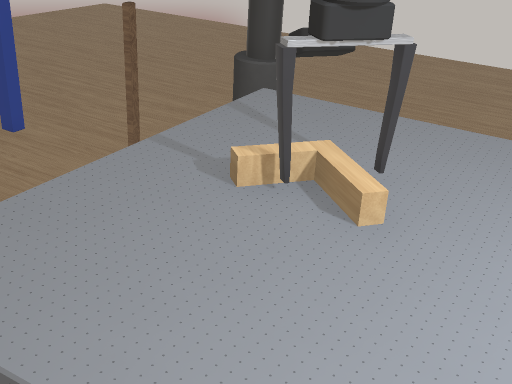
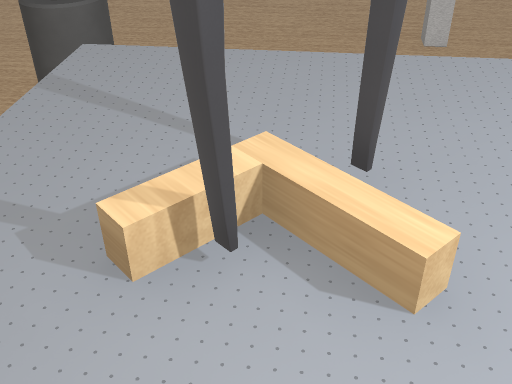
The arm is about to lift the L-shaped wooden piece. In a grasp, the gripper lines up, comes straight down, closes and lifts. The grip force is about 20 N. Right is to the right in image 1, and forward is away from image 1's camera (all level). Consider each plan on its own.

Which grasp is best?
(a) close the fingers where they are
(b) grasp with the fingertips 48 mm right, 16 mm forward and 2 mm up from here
(a)

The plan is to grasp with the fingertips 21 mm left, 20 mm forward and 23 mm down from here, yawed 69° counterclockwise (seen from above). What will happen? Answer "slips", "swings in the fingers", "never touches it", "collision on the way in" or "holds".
collision on the way in

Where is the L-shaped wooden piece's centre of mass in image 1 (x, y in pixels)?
[314, 173]
